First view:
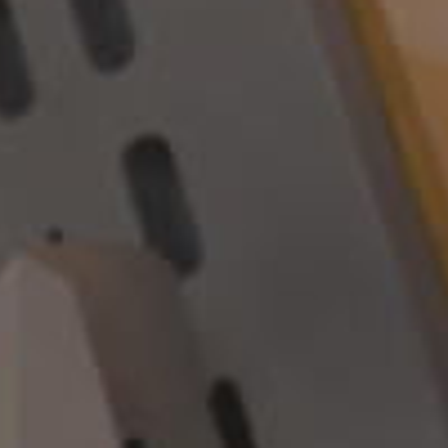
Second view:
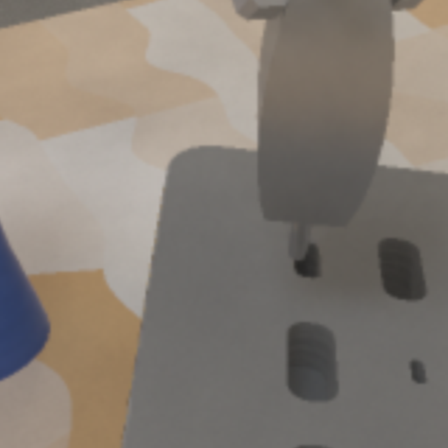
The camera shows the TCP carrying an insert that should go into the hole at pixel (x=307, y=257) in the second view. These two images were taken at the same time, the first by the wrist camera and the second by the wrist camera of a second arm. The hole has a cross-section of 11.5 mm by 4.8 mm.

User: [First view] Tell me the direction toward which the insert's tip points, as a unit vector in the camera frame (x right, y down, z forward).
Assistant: [0.61, 0.01, 0.79]
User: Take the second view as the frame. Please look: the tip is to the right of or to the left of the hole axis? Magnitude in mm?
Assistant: 2.5 mm left
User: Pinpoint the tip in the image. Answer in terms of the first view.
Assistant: x=188, y=337
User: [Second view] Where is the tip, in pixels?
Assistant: x=295, y=246
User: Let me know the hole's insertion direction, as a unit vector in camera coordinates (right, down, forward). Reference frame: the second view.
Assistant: [-0.15, 0.88, 0.45]
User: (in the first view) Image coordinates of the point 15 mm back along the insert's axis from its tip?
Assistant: x=123, y=347
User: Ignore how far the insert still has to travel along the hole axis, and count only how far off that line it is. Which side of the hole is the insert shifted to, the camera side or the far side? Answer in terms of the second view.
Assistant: The camera side, 11.6 mm.
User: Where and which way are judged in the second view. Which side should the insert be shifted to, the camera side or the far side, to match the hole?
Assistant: The far side, 11.6 mm.
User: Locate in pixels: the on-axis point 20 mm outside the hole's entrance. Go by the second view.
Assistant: x=324, y=164
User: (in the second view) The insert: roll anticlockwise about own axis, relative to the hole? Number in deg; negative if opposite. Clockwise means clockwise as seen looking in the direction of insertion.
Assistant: 1
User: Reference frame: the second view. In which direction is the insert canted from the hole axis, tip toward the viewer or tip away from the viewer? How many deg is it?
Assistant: 1 deg away
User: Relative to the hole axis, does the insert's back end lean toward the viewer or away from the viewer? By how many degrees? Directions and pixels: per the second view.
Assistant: 1 deg toward
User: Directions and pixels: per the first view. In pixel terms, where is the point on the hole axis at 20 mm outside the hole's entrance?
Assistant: x=146, y=446
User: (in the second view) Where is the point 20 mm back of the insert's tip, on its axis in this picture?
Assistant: x=311, y=145
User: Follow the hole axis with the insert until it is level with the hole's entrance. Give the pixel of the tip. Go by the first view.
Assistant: x=227, y=329
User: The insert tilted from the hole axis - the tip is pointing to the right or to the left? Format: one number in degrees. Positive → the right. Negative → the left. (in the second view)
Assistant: 1
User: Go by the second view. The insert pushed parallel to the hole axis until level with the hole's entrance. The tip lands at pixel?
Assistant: x=287, y=292
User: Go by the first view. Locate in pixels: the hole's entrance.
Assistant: x=230, y=422
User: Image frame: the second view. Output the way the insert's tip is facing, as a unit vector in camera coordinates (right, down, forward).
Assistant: [-0.14, 0.88, 0.46]
